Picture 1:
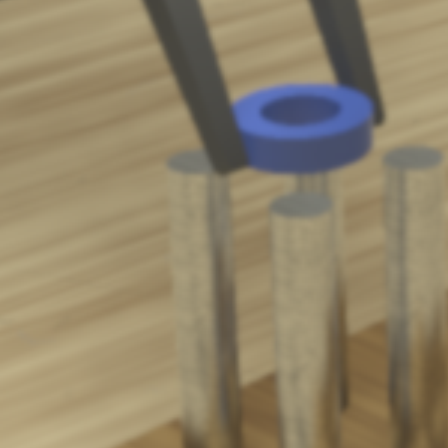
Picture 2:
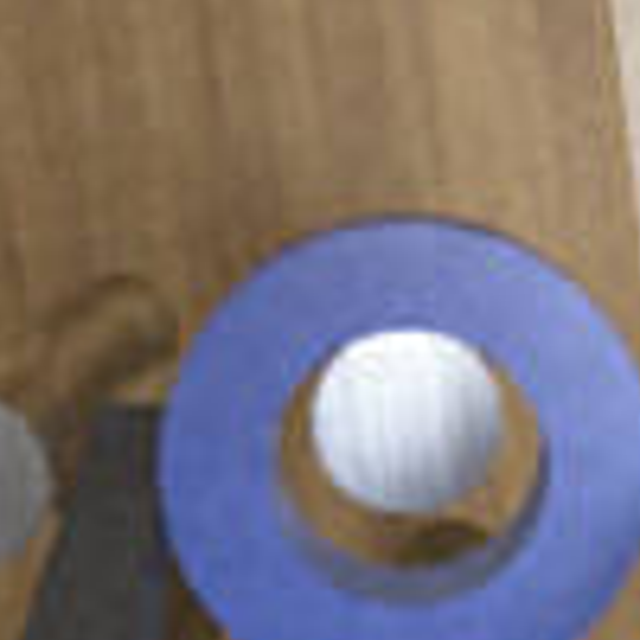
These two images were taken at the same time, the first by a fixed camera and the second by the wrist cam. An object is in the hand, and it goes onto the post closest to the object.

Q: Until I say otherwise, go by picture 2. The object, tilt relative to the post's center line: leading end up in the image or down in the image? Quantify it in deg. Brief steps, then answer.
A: Leading end at x=408, y=442
10 mm back along its center line: x=408, y=489
If it were straight, that would be at x=406, y=486
The difference has a component of 2.4 px down in the image
At about 20.85 px/mm, that's 2.4 / 20.85 = 0.1 mm
Its rear end leans asin(0.1 / 10) = 1° that way, so its leading end points up in the image
So: up, 1°
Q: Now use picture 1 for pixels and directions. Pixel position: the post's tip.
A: x=301, y=205
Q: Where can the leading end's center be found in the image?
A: x=302, y=146
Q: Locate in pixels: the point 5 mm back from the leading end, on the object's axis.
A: x=301, y=119
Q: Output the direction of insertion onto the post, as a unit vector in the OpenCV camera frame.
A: [-0.04, 0.92, 0.38]
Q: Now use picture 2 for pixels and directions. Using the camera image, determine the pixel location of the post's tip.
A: x=408, y=421
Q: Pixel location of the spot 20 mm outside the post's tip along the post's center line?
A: x=405, y=503
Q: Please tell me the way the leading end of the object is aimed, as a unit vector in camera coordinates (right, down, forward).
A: [0.01, -0.26, 0.97]
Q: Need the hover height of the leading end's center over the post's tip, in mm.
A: 11.4 mm
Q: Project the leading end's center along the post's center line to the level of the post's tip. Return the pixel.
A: x=409, y=401
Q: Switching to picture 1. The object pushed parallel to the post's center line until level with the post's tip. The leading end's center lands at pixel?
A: x=304, y=207
